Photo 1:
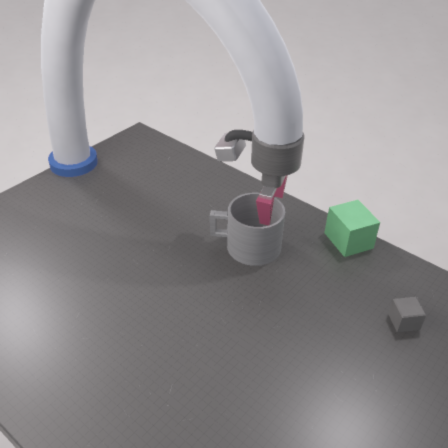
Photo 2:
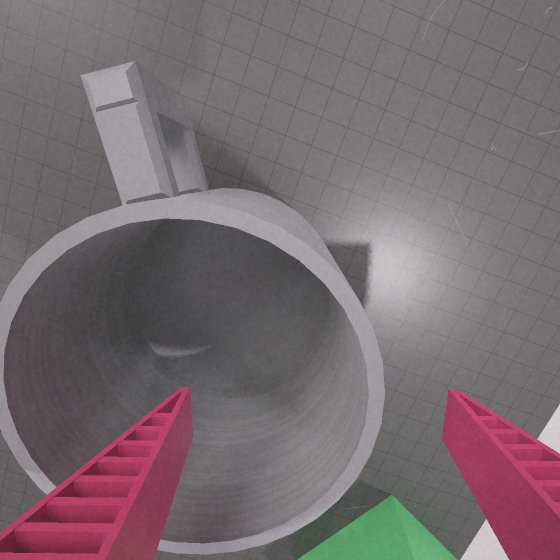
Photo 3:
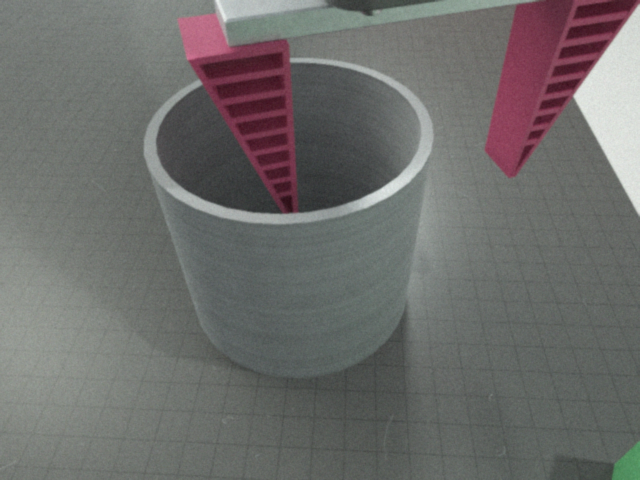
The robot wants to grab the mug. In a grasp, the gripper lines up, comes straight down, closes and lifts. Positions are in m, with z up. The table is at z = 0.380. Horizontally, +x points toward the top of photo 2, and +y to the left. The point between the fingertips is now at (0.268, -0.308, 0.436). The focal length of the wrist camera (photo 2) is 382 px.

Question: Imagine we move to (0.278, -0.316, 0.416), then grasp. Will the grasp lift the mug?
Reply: Yes
